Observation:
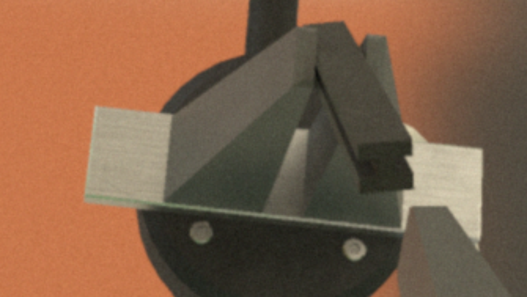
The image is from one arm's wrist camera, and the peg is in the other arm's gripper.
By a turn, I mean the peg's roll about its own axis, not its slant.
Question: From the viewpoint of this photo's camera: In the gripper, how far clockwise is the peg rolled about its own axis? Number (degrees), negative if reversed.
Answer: -11.6
